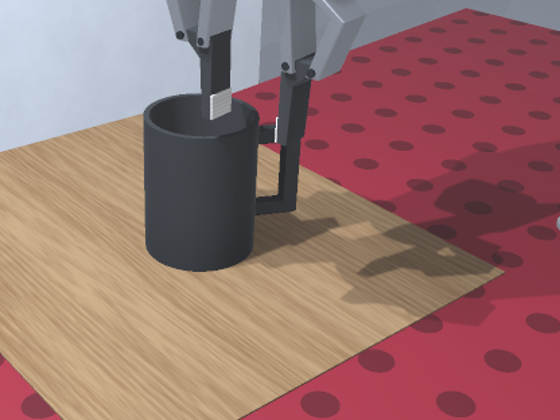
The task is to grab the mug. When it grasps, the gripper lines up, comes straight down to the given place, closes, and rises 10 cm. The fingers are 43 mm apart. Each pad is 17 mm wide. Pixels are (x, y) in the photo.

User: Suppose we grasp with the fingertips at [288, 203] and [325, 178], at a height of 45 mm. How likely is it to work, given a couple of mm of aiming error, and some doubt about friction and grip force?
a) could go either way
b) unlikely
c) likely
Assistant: b
